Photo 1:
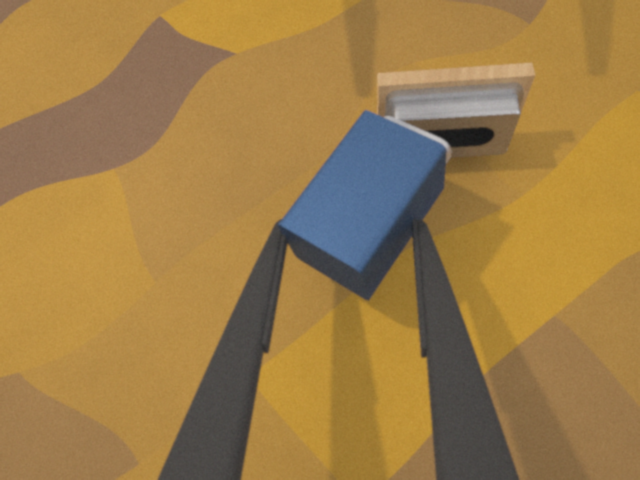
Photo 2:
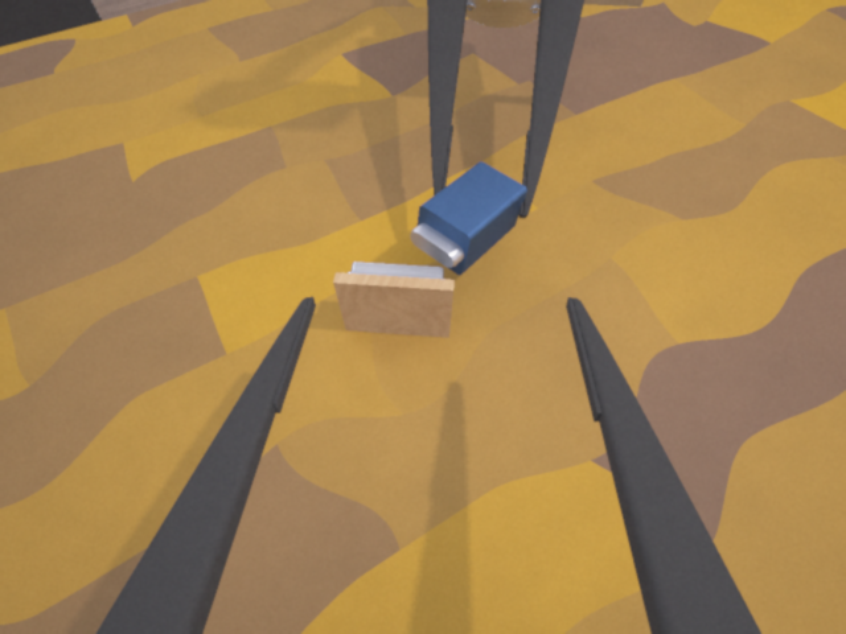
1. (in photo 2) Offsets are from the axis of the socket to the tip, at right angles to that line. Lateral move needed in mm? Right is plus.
-12 mm

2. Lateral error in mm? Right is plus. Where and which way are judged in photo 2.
12 mm

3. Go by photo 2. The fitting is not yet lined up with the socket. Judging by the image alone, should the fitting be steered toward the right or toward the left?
Toward the left

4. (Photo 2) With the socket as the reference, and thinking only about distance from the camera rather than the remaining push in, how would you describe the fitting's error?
Closer to the camera than the target

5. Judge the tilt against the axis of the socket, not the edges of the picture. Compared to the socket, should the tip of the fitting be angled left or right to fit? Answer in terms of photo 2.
Right.

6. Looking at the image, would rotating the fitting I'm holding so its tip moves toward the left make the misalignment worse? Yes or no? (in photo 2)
Yes

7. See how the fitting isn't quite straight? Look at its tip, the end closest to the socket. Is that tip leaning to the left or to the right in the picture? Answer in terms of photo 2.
Left
